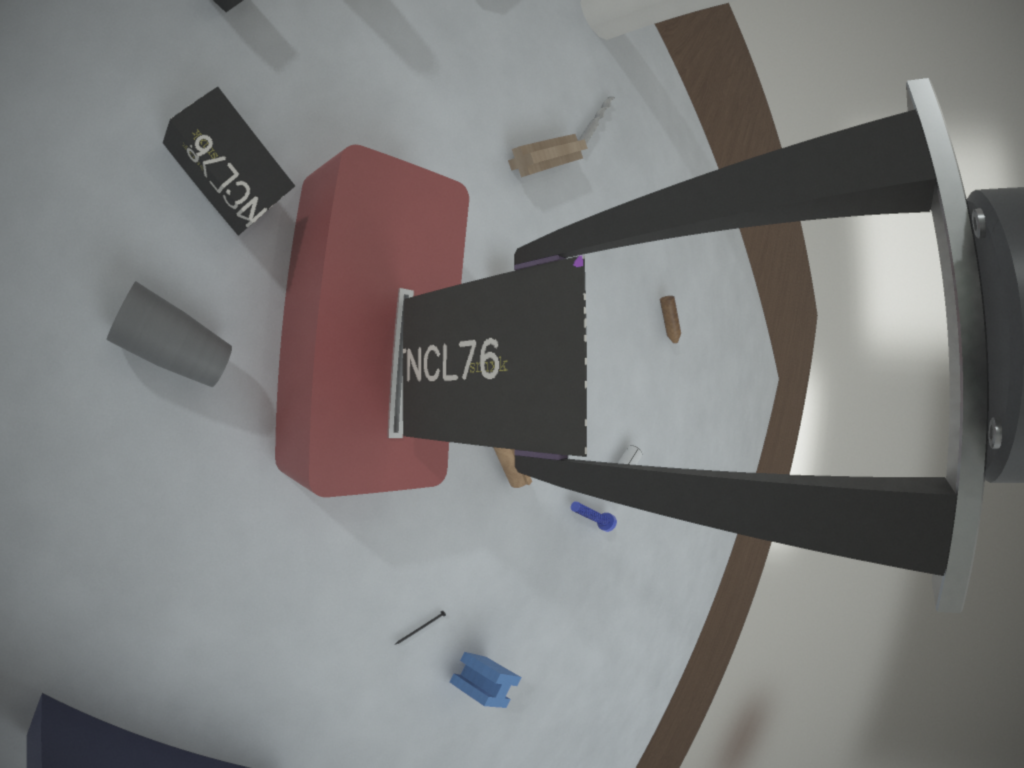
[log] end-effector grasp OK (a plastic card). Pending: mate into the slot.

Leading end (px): (403, 367)
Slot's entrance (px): (400, 363)
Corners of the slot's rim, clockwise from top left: (403, 293), (409, 294), (398, 432), (393, 433)
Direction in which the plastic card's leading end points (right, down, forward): [-0.72, 0.01, 0.69]
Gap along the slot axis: 3.5 mm
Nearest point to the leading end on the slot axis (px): (405, 363)
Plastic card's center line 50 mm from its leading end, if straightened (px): (491, 372)
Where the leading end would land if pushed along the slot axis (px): (398, 366)
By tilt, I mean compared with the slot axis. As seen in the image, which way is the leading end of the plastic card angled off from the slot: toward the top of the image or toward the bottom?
bottom
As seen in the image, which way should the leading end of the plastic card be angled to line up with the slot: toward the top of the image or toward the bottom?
top
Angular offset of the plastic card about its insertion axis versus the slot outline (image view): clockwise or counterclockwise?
counterclockwise
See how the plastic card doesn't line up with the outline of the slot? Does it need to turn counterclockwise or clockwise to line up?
clockwise
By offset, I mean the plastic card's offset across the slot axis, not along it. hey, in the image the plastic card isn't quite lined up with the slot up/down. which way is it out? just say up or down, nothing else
down
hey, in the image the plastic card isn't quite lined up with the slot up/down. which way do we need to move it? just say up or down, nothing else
up
